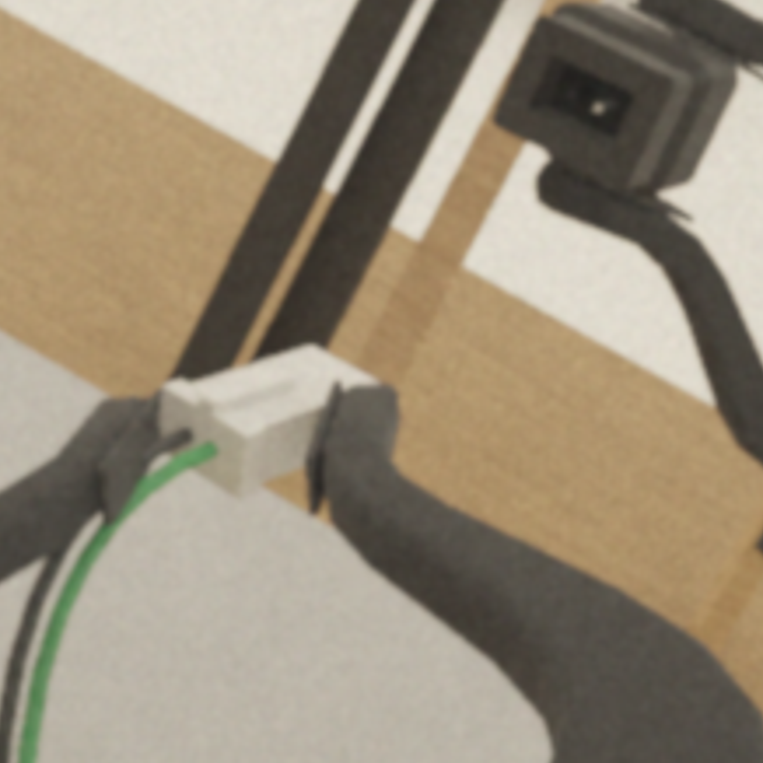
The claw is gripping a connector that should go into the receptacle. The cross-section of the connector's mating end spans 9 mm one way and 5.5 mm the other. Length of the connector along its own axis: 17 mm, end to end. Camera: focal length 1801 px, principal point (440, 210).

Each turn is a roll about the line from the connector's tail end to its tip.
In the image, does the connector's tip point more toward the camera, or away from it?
away
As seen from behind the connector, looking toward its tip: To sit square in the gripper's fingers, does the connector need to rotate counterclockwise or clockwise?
counterclockwise
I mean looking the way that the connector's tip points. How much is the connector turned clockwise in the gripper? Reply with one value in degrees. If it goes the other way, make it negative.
16
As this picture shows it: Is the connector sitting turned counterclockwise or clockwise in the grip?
clockwise
